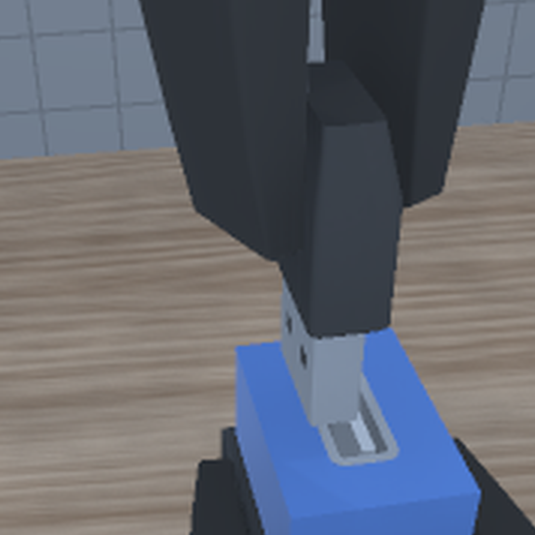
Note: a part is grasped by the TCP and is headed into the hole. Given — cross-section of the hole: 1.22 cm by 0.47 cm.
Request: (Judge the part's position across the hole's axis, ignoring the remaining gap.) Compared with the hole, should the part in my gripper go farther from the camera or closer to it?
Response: It should go farther from the camera.
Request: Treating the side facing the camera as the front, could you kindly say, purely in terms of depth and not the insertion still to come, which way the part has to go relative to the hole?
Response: Toward the back
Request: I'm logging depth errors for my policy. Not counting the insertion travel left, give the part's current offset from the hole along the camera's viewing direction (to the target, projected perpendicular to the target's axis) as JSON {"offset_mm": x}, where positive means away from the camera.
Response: {"offset_mm": -2}
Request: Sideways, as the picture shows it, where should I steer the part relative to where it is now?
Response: Further right
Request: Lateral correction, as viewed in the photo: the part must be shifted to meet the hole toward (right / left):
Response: Right
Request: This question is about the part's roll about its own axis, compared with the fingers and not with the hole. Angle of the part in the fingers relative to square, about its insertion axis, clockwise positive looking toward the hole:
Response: +22.3°
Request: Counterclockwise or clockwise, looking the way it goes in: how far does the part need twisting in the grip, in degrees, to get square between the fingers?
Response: counterclockwise, 22.3 degrees
